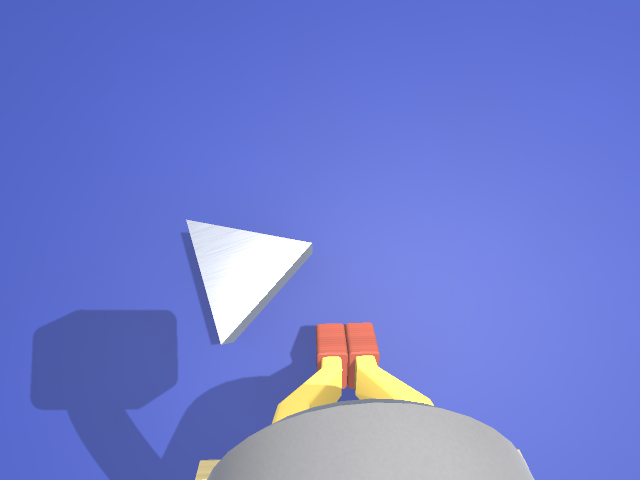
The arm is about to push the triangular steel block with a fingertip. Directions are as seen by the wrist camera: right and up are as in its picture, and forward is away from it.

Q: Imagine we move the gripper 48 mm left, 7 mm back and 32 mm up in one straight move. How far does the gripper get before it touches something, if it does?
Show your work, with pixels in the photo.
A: Path of the gripper's tip: (343, 340) to (223, 264)
Height above the table: 13 mm to 25 mm
After 25 mm, a finger hits the triangular steel block at (264, 295).
Answer: About 25 mm
